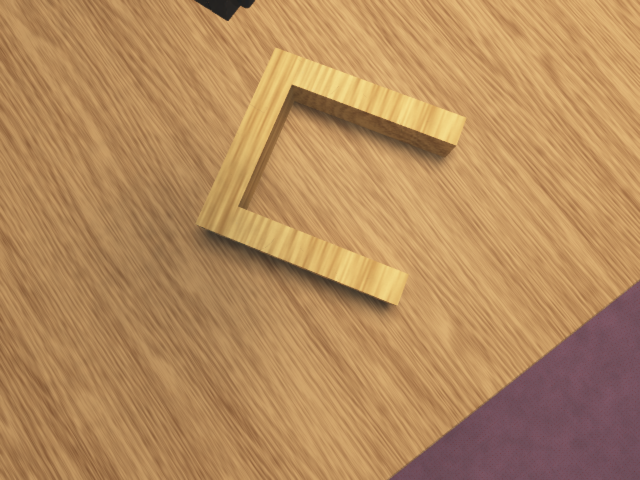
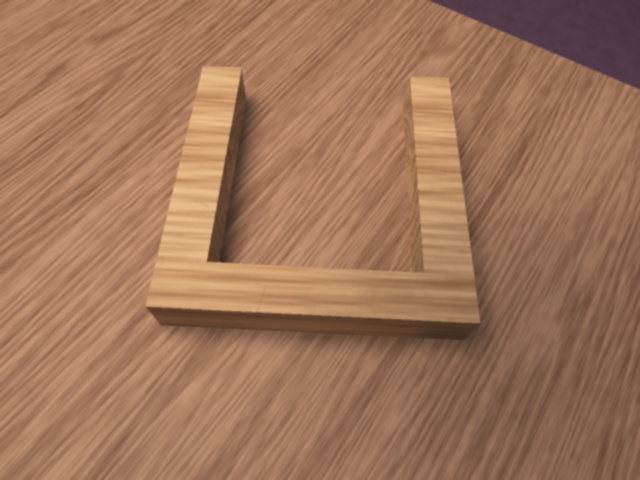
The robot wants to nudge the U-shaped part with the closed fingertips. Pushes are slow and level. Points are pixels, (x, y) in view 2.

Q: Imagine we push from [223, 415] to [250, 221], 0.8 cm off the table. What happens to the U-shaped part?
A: It slides, and turns clockwise by about 25° (seen from above).
